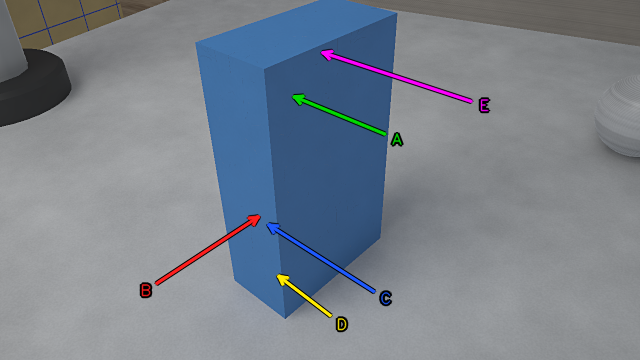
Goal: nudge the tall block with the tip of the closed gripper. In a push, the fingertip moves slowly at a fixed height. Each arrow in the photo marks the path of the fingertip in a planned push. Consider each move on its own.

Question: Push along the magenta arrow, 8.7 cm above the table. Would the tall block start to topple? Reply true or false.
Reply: true

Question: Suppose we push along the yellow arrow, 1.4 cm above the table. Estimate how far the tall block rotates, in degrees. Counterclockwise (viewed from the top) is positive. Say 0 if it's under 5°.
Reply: -26

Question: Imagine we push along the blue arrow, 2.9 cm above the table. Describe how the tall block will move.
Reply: It slides, and turns clockwise by about 40° (seen from above).
